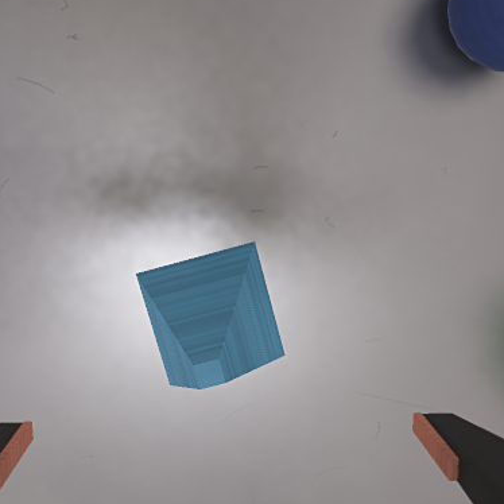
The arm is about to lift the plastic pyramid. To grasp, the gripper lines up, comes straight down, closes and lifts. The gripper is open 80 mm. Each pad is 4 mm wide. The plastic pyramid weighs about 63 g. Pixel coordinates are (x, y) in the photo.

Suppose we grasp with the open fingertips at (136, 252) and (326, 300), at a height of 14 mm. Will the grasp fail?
Yes
